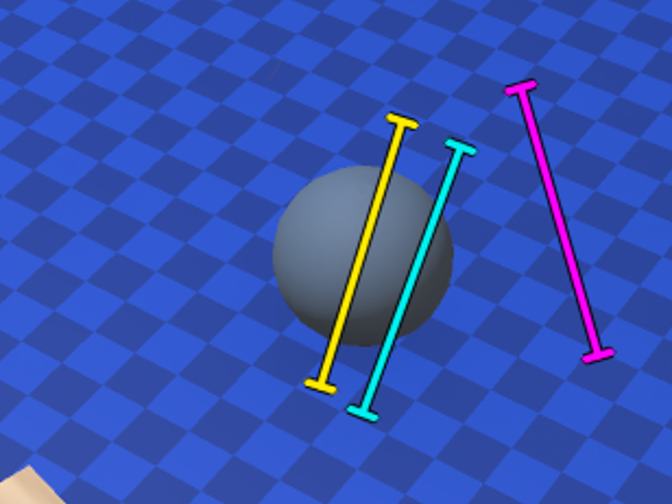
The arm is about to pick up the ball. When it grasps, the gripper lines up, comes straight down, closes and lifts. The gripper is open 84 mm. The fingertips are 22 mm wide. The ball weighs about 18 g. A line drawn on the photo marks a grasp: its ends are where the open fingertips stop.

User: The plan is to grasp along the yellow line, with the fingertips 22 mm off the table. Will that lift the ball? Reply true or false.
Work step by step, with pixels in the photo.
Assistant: Open fingertips: [320, 386] and [402, 121]
Way in: clear.
The fingers overlap it by 17 mm from their tips.
Width at the pads: 37 mm
Once gripped, the pads press on it about 10° from head-on.
Weight: about 18 g
Center of mass: [362, 256], 1 mm horizontally from the middle of where it's gripped
The pads can hold that.
Answer: true
